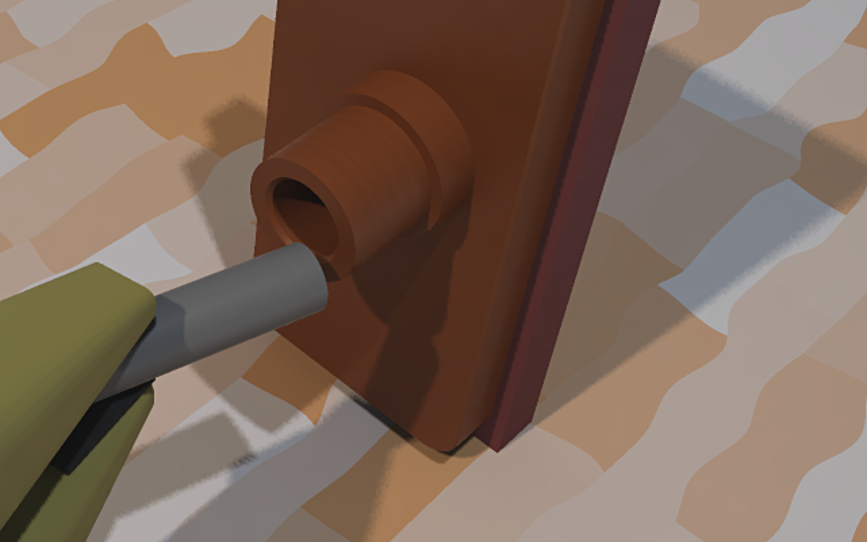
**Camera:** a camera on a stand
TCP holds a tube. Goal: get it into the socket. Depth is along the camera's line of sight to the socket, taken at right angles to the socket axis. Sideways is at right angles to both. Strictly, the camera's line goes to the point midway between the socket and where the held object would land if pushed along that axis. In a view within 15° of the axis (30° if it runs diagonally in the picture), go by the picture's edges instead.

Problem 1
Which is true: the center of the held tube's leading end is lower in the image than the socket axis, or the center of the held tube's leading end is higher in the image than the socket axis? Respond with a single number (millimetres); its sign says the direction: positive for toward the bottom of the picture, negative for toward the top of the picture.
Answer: +6.9

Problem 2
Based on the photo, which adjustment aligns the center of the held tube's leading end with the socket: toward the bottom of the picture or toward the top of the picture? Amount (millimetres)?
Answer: Up, 6.9 mm

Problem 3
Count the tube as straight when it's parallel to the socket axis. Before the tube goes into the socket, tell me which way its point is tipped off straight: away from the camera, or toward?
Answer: Toward

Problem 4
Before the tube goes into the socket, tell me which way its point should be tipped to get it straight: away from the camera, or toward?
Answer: Away

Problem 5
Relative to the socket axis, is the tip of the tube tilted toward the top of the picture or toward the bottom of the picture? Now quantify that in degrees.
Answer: Down, 14°

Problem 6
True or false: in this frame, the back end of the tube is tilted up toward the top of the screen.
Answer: True

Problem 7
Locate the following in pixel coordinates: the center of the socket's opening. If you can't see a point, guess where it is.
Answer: (301, 220)

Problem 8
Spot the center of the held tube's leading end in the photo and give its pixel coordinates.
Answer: (307, 276)

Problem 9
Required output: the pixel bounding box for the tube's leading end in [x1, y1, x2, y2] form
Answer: [287, 242, 327, 311]

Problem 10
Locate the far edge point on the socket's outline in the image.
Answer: (282, 235)

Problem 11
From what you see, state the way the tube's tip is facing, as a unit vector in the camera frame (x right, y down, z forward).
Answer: [0.86, -0.31, 0.40]

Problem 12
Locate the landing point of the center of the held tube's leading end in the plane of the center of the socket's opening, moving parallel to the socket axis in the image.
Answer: (325, 263)
